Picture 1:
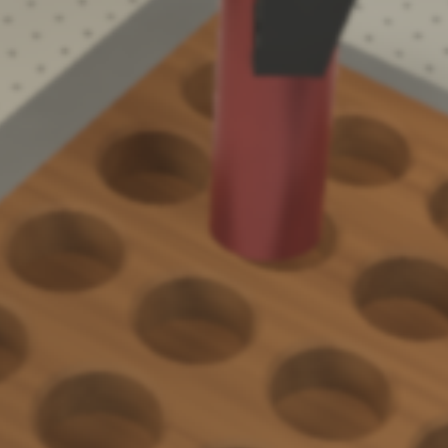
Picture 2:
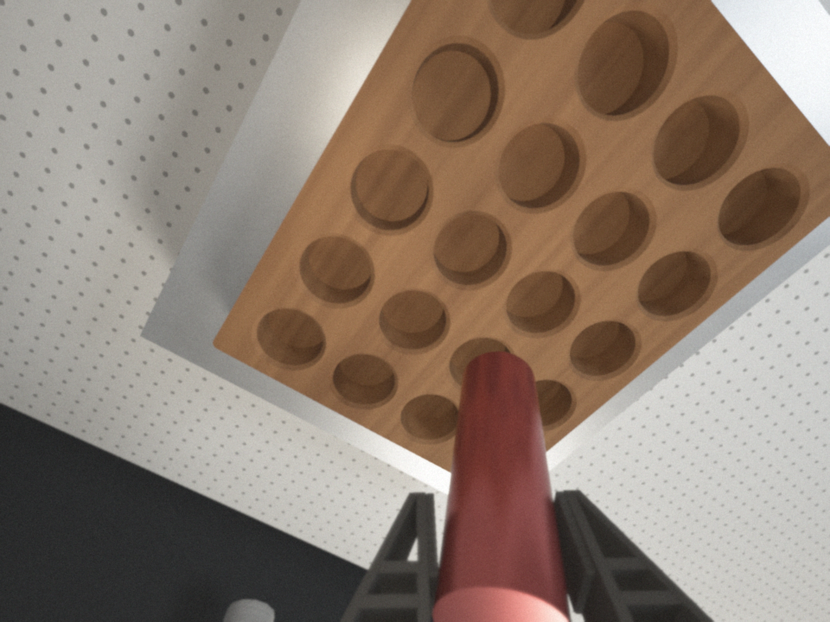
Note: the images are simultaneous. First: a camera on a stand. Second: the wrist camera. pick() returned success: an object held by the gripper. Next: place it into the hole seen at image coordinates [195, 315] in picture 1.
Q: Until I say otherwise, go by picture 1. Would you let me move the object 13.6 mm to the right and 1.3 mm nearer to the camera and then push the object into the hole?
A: Not yet. That move goes the wrong way. Swing the object's tail end 2° to the right and 11° nearer to the camera, pivoting on its tip. Shift the object 13.6 mm to the left and 1.3 mm nearer to the camera. Then guide it straight in.
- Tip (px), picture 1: (265, 228)
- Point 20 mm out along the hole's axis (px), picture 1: (201, 254)
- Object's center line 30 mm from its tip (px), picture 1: (273, 111)
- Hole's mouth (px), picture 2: (481, 367)
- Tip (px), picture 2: (498, 381)
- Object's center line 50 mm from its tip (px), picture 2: (499, 506)
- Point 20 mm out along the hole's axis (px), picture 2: (489, 396)
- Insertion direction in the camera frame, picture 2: [0.00, -0.44, 0.90]
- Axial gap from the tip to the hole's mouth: 28.8 mm
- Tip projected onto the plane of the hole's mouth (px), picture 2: (484, 340)
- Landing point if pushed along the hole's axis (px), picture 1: (254, 316)
